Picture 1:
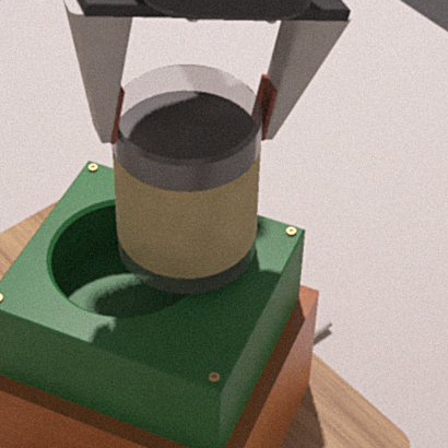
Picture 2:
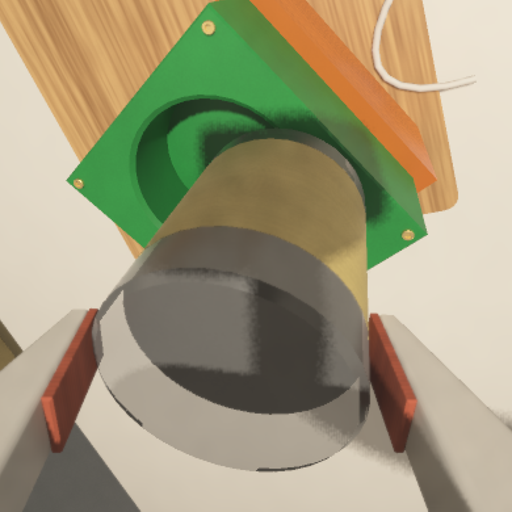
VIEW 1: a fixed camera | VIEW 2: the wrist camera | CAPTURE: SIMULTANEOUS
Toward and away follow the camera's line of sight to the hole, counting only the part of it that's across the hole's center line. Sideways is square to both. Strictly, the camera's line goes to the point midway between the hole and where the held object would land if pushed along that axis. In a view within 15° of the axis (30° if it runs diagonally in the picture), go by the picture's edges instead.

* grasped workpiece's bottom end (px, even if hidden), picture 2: [281, 203]
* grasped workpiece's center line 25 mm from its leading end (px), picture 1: [186, 207]
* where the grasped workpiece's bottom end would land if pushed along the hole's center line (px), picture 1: [187, 246]

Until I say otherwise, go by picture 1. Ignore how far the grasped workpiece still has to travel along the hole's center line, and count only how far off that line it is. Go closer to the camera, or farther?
Closer.

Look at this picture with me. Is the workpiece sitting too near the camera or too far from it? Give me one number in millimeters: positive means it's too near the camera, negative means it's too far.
-4 mm
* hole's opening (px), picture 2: [214, 185]
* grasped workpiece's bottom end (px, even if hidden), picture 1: [187, 243]
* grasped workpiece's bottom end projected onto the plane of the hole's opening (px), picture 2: [282, 201]
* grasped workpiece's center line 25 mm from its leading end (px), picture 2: [270, 238]

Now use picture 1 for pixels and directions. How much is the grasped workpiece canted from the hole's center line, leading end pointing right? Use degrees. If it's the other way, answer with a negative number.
0
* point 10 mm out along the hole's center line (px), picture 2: [206, 196]
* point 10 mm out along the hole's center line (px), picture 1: [125, 240]
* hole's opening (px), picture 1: [126, 255]
